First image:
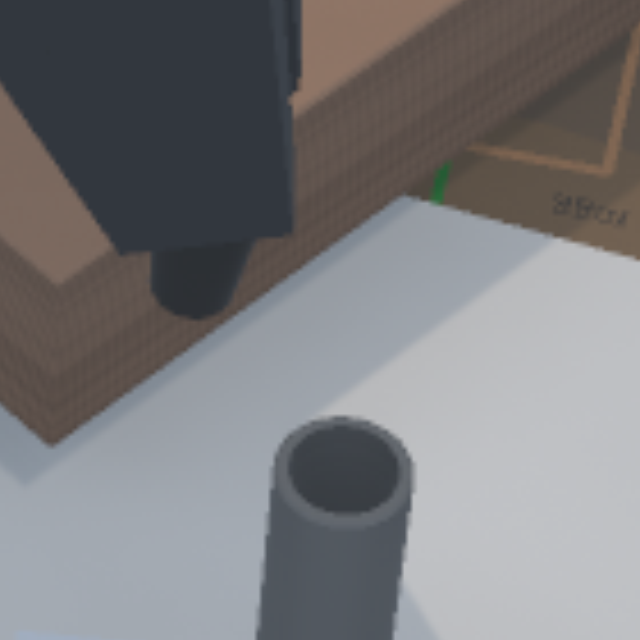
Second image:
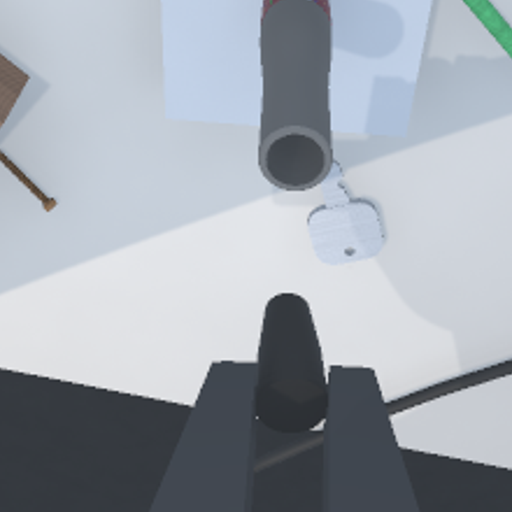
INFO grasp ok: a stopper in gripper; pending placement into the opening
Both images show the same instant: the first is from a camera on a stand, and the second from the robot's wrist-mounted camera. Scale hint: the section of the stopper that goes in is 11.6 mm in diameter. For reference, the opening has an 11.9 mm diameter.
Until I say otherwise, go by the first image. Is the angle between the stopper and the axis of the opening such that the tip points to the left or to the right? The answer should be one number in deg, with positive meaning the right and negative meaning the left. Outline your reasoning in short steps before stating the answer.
Tip at [191, 284]
10 mm back along its center line: [206, 220]
If it were straight, that would be at [196, 216]
The difference has a component of 9.5 px to the right
At about 10.0 px/mm, that's 9.5 / 10.0 = 1.0 mm
Its back end leans asin(1.0 / 10) = 6° that way, so its tip points to the left
So: -6

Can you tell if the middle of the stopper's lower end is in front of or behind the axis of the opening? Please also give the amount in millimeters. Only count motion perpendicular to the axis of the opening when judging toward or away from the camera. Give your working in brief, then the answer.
The first image: tip at [191, 284], opening at [344, 469]
The second image: tip at [287, 311], opening at [295, 160]
Let g be the gap along the axis, d the offset away from the first image's camera, and s the offset to the right in the first image
s ≈ -17.6 mm
In the first image it looks 16.6 mm out along the axis: 0.64 g + 0.77 d + 0.02 s = 16.6
In the second image it looks -1.4 mm across the axis (right is positive): -1.0 d + 0.06 s = -1.4
Solving: g = 26.1 mm, d = 0.3 mm
So: behind, 0.3 mm
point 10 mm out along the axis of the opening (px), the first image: [351, 407]
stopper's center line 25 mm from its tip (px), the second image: [292, 400]
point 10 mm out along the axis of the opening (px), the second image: [295, 187]
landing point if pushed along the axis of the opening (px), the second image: [288, 231]
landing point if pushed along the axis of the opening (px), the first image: [179, 452]
